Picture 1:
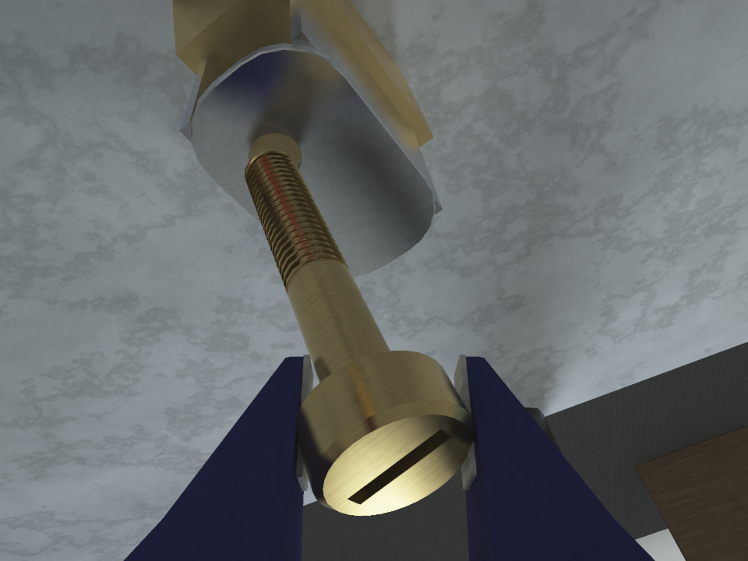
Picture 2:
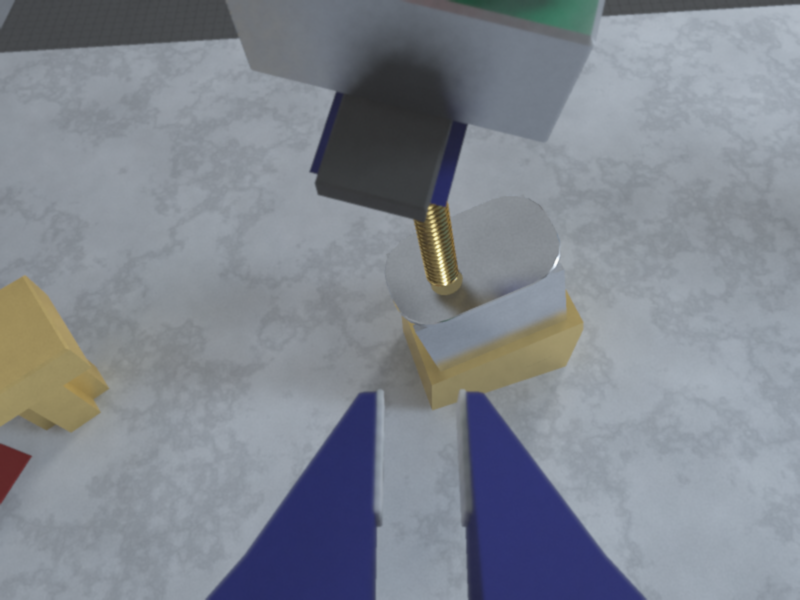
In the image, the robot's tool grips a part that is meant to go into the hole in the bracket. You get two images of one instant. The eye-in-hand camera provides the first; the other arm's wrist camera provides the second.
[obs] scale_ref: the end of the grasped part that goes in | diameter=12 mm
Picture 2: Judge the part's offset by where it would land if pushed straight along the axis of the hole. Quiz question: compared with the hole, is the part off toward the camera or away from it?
Toward it
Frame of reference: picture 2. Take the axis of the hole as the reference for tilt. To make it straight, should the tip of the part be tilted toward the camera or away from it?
The tip should be tilted 9.9° away from the camera.
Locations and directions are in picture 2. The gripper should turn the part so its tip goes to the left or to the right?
So the tip goes to the right.
